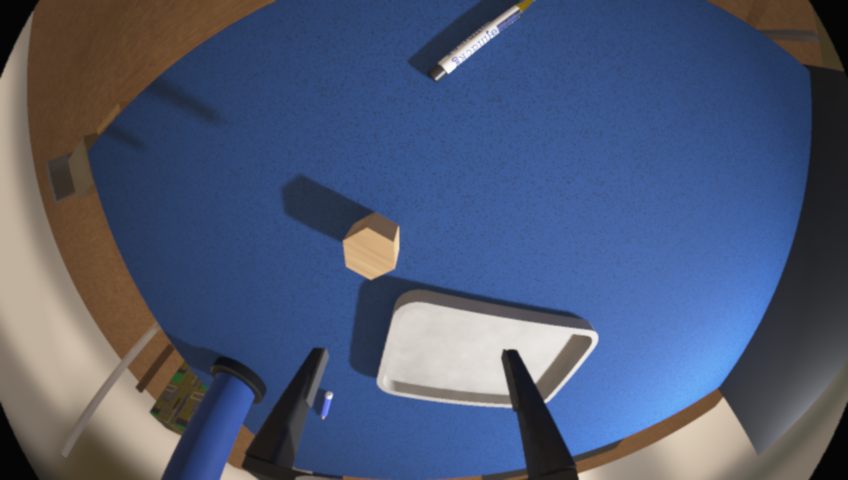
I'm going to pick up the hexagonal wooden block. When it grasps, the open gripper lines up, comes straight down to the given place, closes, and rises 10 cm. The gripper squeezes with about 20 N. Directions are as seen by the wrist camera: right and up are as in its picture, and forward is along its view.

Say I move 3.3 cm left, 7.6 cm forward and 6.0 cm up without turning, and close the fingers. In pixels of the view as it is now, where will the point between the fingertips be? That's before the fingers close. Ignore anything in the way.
(371, 236)

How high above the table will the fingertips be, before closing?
1.1 cm

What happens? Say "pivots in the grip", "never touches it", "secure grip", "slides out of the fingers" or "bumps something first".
secure grip

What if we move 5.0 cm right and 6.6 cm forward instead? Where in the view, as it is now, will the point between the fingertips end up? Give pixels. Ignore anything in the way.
(484, 318)

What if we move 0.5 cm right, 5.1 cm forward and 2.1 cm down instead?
(423, 354)

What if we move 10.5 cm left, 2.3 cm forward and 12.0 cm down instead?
(284, 463)

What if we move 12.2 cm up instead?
(413, 111)
